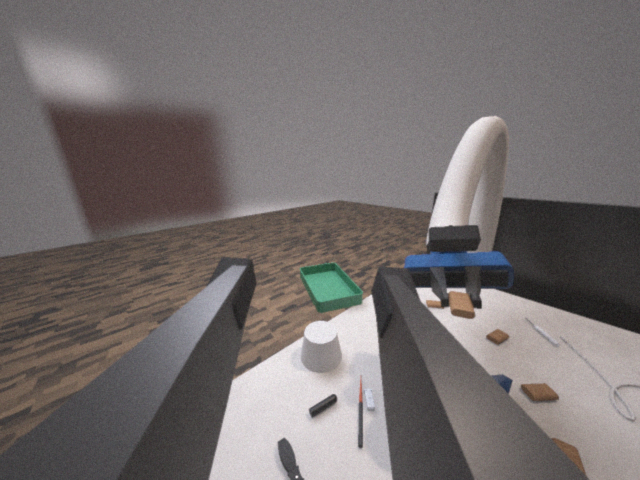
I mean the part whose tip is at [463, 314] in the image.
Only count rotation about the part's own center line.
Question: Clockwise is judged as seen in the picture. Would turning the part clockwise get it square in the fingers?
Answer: no
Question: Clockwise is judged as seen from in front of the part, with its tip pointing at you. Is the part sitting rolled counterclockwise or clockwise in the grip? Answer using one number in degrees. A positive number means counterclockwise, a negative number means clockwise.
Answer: -11
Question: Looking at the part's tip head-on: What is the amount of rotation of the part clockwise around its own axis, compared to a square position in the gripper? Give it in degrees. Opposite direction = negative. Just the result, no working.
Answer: 11
